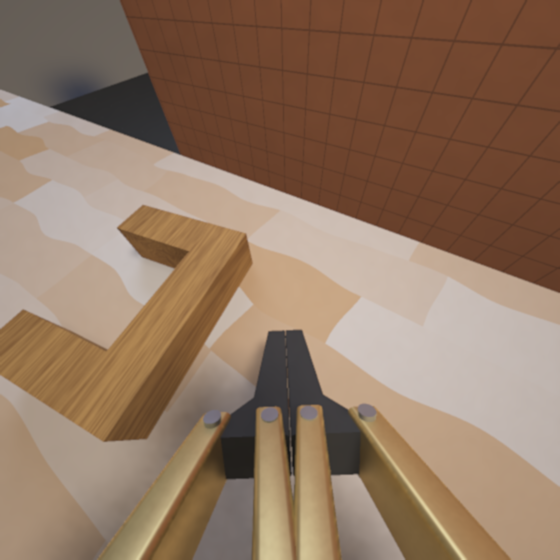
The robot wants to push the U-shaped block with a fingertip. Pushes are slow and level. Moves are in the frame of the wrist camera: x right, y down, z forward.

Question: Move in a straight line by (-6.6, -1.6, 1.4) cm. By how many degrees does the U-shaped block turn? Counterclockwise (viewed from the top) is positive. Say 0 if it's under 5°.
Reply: 0
